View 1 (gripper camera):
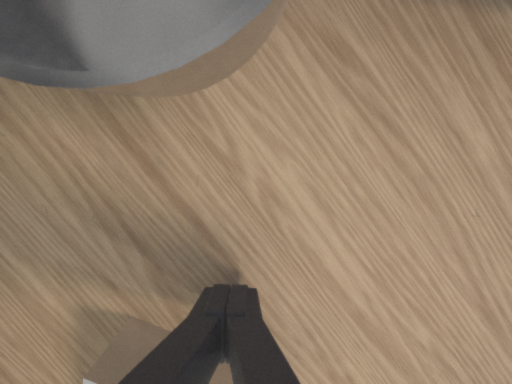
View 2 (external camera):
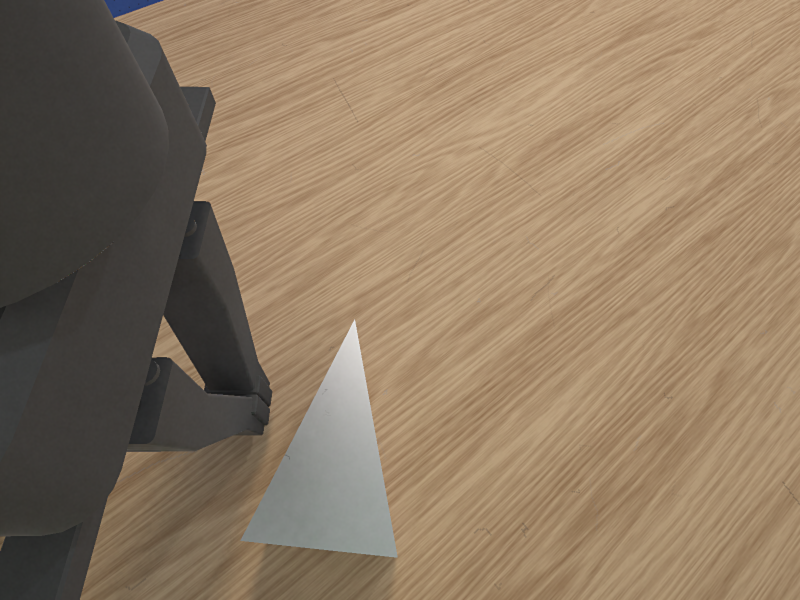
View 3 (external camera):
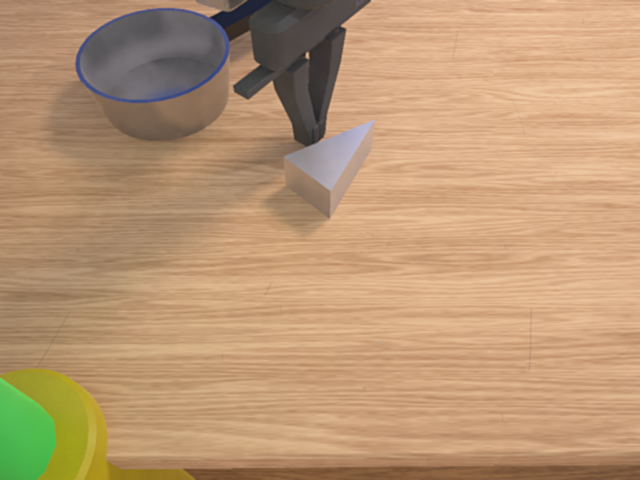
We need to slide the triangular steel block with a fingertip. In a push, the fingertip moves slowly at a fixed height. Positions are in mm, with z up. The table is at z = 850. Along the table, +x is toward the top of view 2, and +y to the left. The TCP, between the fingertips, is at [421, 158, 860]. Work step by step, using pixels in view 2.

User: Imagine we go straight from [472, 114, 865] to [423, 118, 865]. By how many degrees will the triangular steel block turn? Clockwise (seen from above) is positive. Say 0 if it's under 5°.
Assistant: Center of mass: [338, 467]
Path: [365, 285] to [348, 398]
The line of the push goes through the center of mass.
That leaves almost no lever to turn it.
Answer: 0
